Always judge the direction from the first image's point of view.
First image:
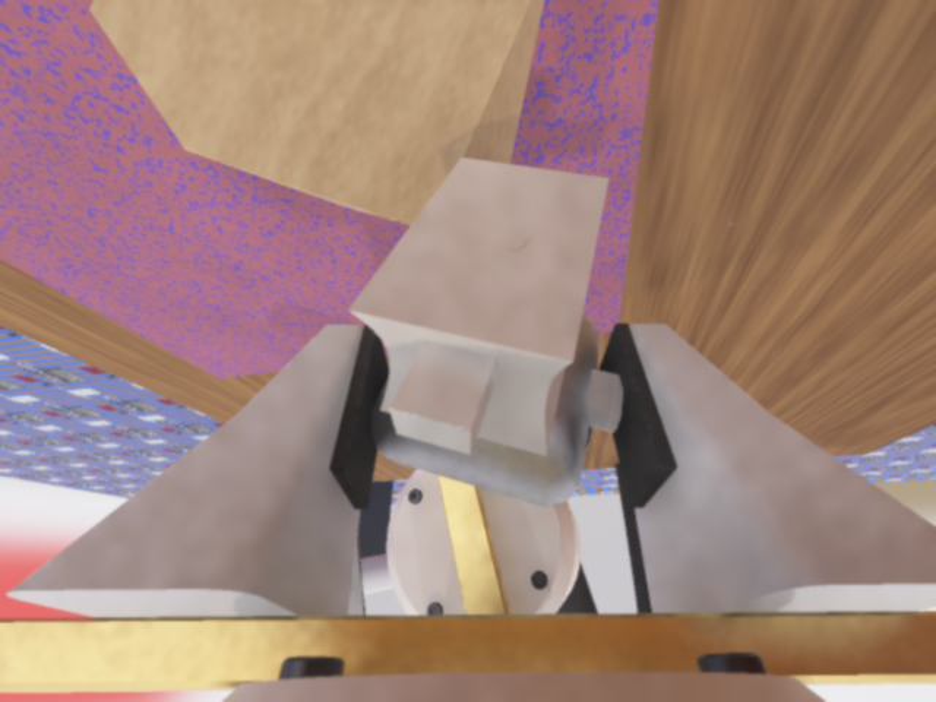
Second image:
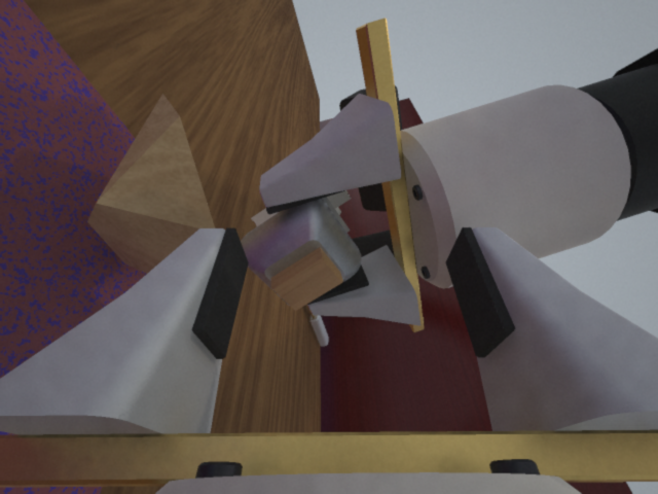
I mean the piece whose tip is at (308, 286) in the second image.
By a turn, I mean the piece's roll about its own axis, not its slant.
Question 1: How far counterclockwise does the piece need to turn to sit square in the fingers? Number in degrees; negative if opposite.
+17.4
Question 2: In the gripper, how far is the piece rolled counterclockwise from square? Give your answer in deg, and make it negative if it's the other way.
-17.4
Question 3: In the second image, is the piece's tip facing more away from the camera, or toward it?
toward
